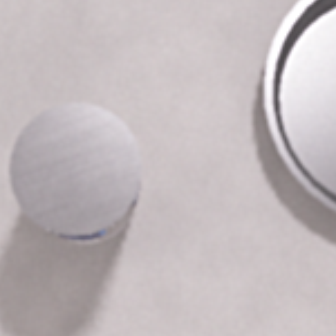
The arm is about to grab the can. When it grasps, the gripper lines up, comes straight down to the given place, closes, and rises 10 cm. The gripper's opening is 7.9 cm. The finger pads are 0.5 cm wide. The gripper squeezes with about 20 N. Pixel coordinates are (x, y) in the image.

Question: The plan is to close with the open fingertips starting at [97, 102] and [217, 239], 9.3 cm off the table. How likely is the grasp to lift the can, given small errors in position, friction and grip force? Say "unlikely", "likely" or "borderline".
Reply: unlikely
